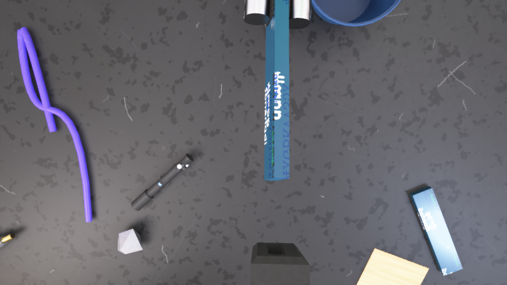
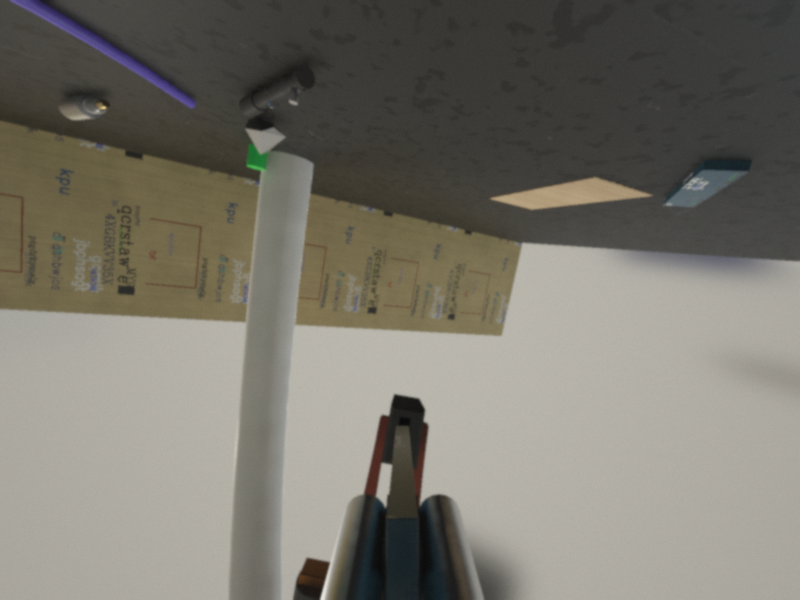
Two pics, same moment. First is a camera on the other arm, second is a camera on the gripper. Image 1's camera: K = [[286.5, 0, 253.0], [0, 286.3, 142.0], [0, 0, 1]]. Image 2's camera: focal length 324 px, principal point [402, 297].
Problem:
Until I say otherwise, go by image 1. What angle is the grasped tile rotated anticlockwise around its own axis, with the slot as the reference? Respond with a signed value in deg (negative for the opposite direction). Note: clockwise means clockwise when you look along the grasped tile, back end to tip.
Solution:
10
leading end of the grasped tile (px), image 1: [275, 179]
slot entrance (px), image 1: [275, 248]
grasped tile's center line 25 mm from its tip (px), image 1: [276, 116]
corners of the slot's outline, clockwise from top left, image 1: [266, 244], [281, 244], [285, 254], [268, 254]
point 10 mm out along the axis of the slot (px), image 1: [275, 220]
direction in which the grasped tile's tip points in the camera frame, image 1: [-0.02, 0.98, -0.17]
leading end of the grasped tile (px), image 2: [402, 448]
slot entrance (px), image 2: [402, 436]
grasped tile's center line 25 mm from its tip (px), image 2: [402, 465]
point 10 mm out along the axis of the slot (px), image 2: [402, 441]
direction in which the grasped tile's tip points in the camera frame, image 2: [0.00, 0.21, 0.98]
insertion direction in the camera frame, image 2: [0.00, 0.21, 0.98]
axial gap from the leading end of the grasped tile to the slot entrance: 25.3 mm
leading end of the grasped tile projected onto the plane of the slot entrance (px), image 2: [402, 436]
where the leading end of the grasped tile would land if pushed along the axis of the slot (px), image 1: [275, 248]
